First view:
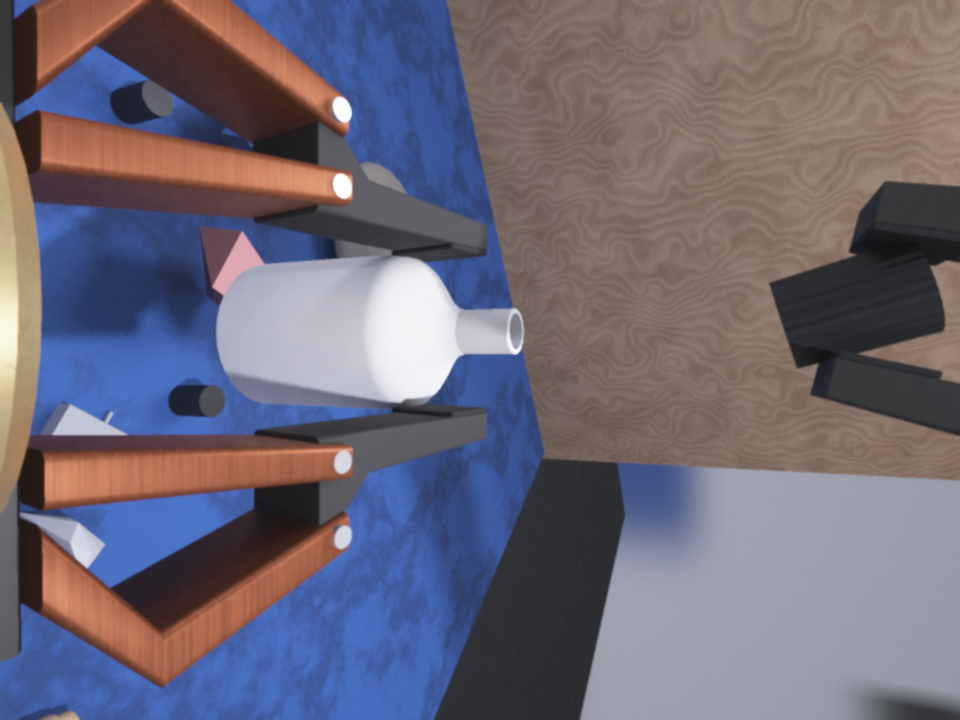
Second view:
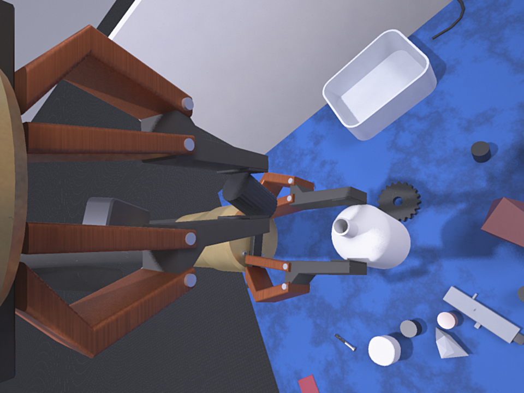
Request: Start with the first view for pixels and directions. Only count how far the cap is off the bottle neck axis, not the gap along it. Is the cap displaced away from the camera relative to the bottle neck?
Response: No

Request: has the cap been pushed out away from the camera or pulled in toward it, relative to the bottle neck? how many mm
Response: pulled in toward the camera, 16 mm

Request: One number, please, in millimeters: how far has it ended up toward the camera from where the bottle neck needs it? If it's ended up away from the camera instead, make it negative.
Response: +16 mm

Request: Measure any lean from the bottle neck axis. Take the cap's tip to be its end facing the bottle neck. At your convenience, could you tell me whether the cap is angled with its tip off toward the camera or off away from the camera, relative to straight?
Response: Away

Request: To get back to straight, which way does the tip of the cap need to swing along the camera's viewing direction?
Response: Toward the camera

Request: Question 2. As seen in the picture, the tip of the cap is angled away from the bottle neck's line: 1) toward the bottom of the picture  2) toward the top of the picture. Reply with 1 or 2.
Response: 1

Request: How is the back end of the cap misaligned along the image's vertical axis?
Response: Tilted up
